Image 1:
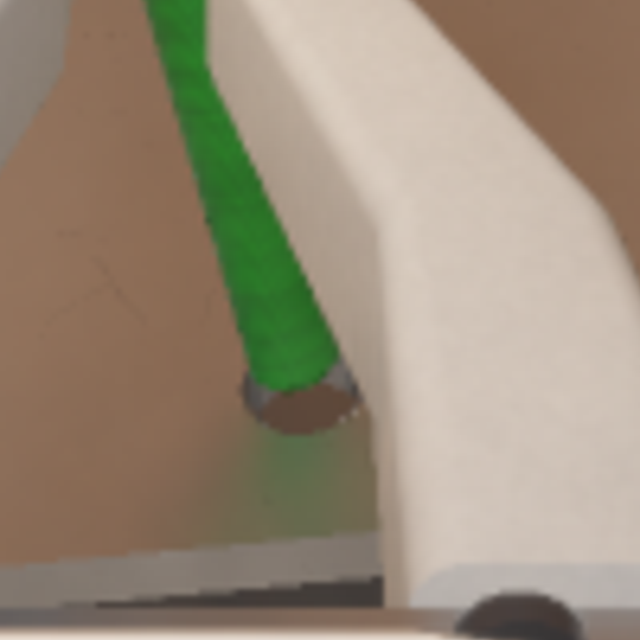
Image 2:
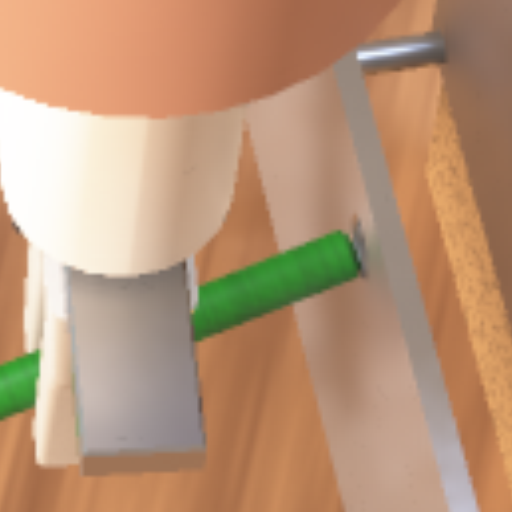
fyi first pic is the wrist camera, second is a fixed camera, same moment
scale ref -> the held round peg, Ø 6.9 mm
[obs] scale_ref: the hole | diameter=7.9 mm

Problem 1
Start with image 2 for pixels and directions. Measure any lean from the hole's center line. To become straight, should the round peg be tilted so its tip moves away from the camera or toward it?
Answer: It should be tilted so its tip moves away from the camera.

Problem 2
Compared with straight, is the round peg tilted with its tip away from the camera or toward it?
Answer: It's tilted with its tip toward the camera.

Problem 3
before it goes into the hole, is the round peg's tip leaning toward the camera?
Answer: yes

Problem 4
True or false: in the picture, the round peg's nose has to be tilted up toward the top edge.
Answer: False

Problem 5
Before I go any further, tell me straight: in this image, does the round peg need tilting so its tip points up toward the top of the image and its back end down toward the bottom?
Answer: No
